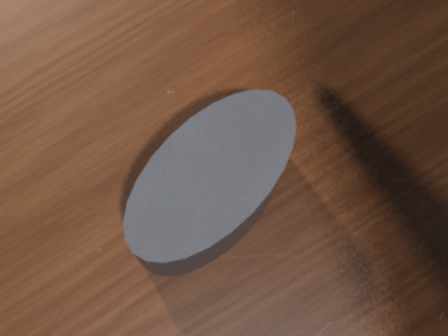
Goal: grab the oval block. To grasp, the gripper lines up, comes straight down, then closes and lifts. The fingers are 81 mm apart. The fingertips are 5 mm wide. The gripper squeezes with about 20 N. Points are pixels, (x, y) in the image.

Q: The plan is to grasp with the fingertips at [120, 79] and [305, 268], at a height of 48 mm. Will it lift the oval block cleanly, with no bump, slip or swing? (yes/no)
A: no
